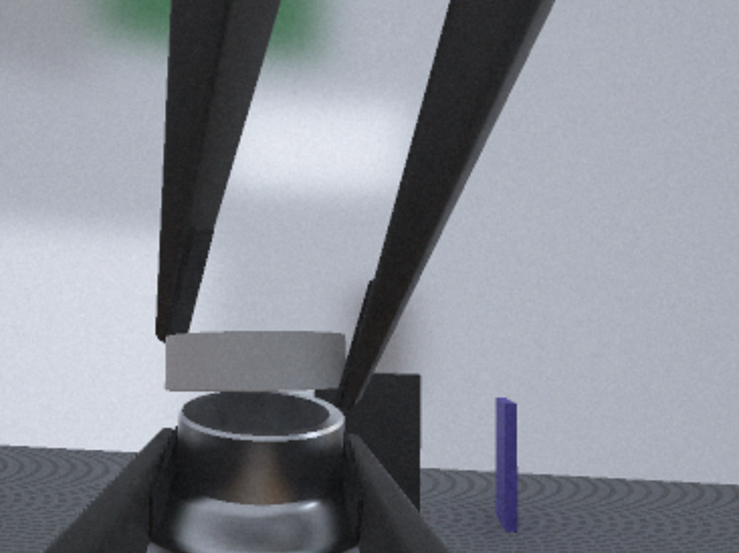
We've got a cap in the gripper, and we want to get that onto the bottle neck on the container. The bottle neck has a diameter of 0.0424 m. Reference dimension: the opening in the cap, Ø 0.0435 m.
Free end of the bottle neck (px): [262, 409]
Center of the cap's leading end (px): [257, 388]
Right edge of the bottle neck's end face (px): [340, 412]
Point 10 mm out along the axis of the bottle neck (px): [264, 371]
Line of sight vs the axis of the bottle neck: 74°
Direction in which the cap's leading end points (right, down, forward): [0.02, 0.99, -0.14]
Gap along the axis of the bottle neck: 5.2 mm
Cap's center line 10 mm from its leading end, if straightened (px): [259, 350]
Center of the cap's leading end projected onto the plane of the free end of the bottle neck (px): [256, 407]
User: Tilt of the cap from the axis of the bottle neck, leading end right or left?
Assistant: Right
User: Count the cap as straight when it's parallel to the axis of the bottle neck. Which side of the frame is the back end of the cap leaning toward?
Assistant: Left
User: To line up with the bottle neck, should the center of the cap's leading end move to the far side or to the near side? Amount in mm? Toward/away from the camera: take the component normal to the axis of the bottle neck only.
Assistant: Near side, 1.6 mm
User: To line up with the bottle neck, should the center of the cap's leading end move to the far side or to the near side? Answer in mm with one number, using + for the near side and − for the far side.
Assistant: 1.6
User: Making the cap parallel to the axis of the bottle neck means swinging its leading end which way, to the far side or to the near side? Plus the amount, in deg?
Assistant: Far side, 12°
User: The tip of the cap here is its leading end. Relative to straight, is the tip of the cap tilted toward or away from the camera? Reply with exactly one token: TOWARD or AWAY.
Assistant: TOWARD
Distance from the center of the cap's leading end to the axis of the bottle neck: 2.3 mm
